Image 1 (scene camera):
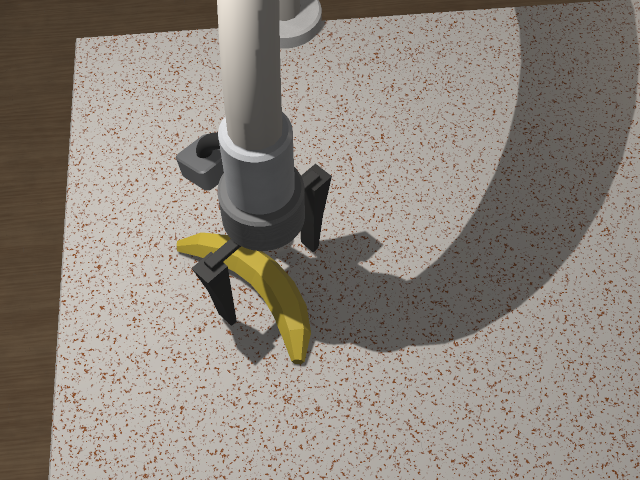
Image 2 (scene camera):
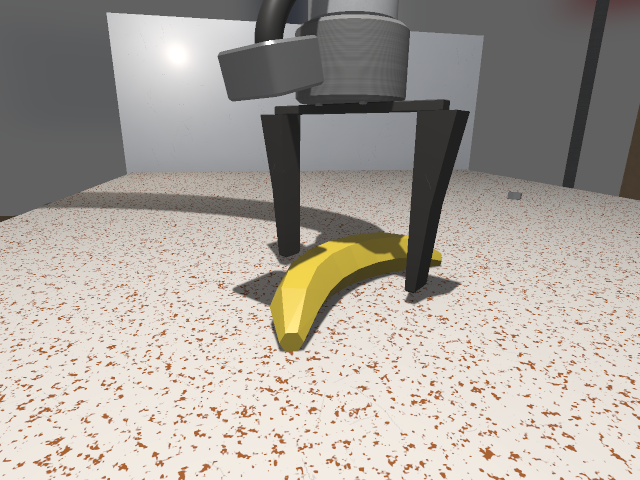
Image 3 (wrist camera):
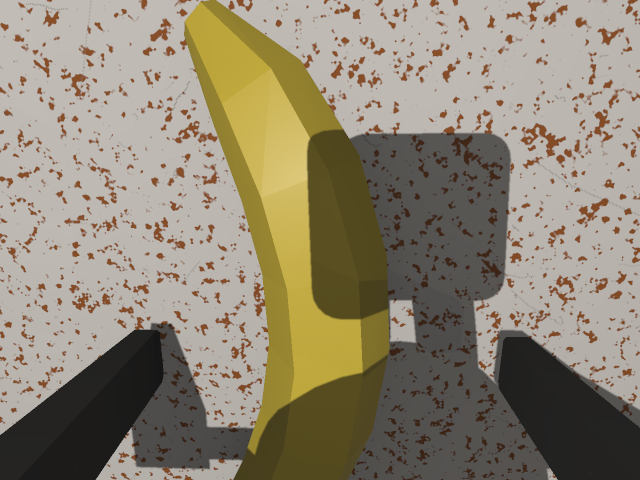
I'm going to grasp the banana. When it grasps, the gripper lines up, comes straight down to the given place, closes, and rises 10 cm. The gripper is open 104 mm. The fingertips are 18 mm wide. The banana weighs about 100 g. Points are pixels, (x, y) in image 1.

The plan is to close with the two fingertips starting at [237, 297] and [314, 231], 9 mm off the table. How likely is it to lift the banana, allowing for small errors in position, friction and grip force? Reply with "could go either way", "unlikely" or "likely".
likely
